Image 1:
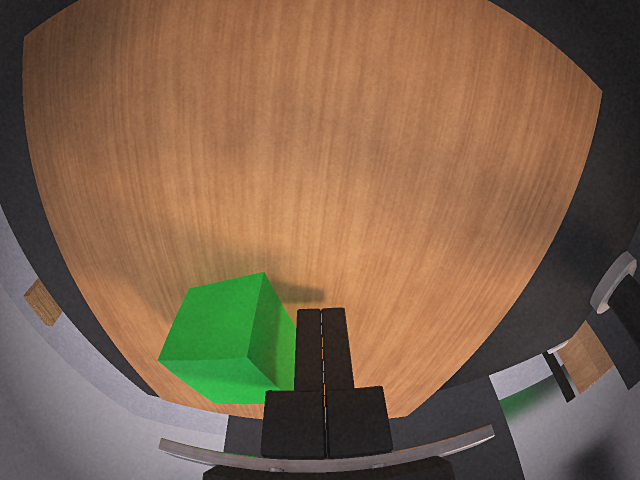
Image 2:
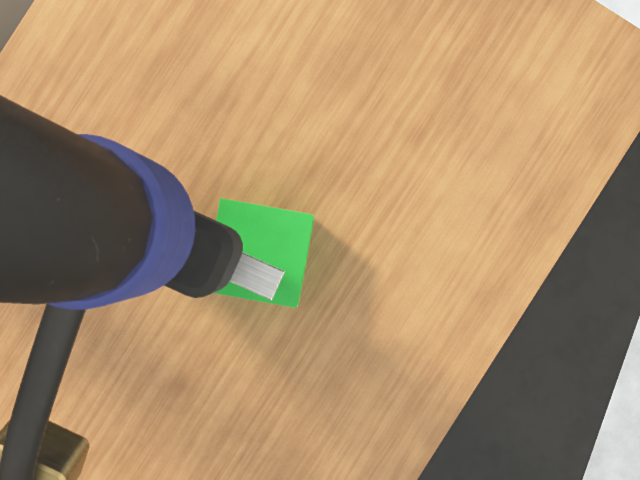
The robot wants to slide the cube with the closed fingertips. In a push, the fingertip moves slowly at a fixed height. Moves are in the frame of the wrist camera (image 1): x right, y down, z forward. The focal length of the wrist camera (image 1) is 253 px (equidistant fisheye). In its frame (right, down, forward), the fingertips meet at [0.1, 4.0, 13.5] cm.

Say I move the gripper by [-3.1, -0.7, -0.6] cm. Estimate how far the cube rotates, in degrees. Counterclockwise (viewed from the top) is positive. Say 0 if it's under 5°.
27

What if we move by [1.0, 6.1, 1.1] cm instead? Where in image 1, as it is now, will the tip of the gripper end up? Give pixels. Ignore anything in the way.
[335, 393]

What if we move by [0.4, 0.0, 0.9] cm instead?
[327, 308]

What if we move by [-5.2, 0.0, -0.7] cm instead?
[225, 312]
